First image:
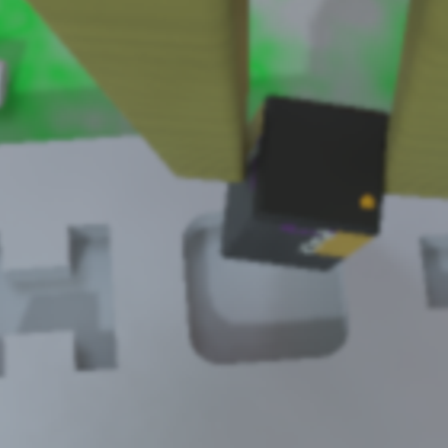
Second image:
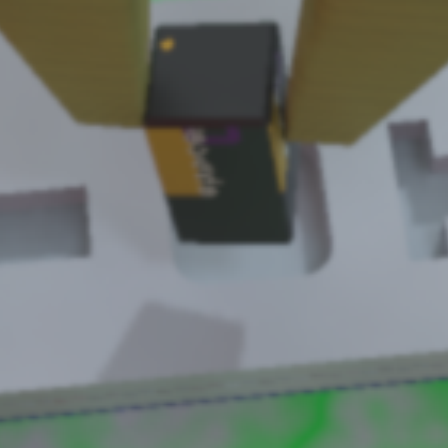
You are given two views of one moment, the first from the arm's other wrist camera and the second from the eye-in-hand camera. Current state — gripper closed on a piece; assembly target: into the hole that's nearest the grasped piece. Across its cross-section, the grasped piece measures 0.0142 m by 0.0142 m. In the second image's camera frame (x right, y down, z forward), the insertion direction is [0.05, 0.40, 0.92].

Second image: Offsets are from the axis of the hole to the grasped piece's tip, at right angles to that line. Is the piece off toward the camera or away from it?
toward
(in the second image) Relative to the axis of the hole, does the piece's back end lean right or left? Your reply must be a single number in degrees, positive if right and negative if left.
-8
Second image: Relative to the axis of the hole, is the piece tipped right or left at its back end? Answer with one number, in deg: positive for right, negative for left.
-8
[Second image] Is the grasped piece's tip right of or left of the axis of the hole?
Left
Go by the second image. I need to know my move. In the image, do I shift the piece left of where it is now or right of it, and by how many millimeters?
Right of it, 1.0 mm
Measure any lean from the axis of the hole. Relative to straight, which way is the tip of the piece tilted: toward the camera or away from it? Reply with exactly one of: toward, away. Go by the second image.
toward
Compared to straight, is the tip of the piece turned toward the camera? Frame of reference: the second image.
Yes
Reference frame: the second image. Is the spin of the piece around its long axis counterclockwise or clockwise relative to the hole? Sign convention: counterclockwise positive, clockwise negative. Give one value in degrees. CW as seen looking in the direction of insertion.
-10
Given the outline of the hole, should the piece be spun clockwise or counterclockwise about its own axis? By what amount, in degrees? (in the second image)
10° counterclockwise
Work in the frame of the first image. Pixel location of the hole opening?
(265, 283)
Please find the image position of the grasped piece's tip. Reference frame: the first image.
(280, 210)
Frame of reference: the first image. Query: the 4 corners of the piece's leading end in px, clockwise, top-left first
(236, 155), (333, 169), (324, 266), (225, 253)
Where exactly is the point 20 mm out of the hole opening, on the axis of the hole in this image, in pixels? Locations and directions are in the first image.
(272, 235)
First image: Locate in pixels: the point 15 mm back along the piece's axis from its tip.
(303, 185)
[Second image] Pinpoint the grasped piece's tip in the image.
(239, 197)
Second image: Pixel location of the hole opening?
(247, 205)
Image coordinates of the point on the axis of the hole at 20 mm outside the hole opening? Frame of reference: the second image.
(249, 139)
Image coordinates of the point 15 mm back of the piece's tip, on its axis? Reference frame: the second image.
(223, 128)
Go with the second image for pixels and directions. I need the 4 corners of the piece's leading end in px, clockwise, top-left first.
(194, 155), (293, 154), (287, 242), (184, 241)
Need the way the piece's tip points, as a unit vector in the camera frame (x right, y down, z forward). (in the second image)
[0.18, 0.53, 0.83]
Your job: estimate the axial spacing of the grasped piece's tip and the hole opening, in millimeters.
14.3
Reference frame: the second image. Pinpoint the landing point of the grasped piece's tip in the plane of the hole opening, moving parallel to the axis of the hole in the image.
(238, 241)
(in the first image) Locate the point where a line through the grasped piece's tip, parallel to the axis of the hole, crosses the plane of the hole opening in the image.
(274, 247)
